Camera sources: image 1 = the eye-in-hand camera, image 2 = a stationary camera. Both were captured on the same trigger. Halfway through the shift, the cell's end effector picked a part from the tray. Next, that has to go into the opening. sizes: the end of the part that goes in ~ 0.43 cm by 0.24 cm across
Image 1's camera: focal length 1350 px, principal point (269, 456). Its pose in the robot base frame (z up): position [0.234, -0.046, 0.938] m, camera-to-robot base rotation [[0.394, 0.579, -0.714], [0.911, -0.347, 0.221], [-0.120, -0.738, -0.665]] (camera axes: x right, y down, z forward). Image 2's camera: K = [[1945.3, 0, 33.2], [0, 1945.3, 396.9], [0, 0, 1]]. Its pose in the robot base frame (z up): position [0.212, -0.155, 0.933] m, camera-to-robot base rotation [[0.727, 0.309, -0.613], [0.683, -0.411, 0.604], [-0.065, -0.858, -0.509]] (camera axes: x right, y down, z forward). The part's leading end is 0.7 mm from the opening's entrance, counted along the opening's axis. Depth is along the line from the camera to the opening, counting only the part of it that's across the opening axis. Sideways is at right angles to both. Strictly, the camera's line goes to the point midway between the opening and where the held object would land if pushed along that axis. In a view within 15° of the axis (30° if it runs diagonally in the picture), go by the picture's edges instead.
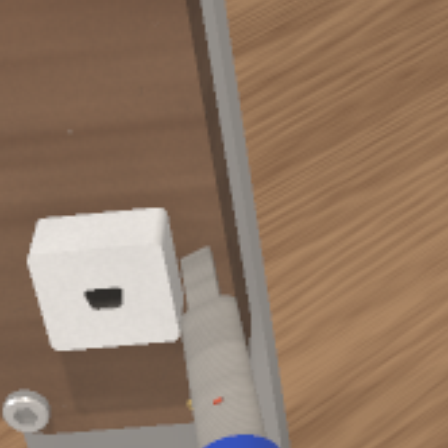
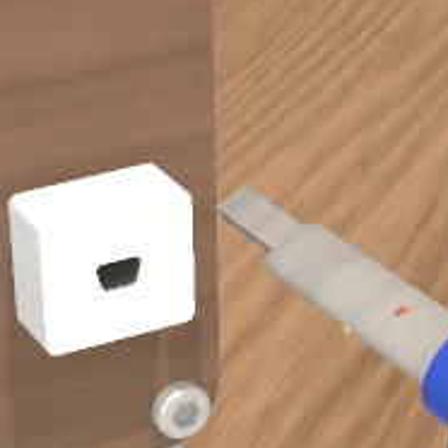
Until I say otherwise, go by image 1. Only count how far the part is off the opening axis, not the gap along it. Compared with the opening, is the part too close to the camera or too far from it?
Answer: Too close

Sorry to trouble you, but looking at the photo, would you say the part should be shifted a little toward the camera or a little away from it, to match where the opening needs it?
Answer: away

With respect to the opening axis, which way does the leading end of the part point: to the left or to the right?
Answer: left

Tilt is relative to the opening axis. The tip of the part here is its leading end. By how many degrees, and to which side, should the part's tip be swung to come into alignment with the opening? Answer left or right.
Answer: 10 degrees, right

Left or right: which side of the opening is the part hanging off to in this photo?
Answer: right

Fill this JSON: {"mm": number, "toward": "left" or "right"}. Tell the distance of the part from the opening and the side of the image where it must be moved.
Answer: {"mm": 11.1, "toward": "left"}

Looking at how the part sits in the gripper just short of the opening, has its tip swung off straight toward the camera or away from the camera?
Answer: Its tip has swung 3° toward the camera.

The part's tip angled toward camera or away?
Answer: toward

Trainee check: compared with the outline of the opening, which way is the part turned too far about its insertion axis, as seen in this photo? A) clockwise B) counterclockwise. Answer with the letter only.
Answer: B

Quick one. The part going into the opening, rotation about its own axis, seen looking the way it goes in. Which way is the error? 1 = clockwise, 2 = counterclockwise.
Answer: 2
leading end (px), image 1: (198, 258)
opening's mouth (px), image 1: (105, 298)
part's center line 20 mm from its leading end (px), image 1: (217, 365)
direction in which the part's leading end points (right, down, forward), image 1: [-0.15, -0.72, 0.68]
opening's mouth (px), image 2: (119, 274)
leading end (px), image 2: (232, 203)
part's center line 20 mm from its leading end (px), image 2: (352, 288)
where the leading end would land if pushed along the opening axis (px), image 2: (229, 201)
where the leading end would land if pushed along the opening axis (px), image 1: (198, 255)
